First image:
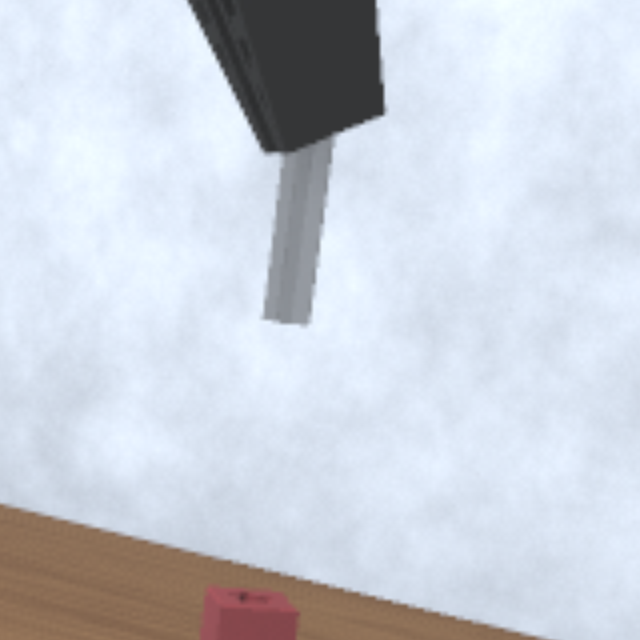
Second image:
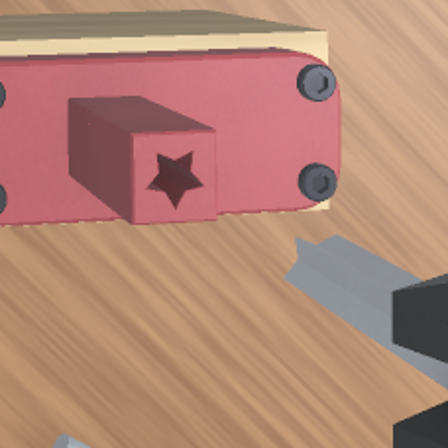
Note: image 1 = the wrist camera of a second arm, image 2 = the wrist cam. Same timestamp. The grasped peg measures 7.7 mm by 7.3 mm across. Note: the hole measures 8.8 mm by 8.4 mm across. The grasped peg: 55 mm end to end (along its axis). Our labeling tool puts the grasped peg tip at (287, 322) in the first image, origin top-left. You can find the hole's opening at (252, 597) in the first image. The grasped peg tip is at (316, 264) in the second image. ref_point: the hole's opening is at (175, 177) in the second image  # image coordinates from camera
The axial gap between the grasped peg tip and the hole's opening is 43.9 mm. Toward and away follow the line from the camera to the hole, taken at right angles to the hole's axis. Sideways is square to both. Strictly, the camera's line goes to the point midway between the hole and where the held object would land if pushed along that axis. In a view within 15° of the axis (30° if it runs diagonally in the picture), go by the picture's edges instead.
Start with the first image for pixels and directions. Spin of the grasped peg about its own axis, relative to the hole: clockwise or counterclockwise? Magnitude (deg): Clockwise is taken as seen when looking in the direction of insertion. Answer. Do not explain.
0°

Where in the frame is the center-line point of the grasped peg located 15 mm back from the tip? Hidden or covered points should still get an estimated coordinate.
(300, 220)

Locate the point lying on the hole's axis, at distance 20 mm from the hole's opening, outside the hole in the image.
(267, 476)

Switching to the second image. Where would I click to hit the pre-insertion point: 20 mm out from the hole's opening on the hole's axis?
(229, 210)

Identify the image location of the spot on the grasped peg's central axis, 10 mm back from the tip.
(363, 293)

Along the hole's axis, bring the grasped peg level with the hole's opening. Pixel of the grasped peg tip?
(174, 179)

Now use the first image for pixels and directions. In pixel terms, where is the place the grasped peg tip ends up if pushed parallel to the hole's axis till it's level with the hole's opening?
(252, 597)
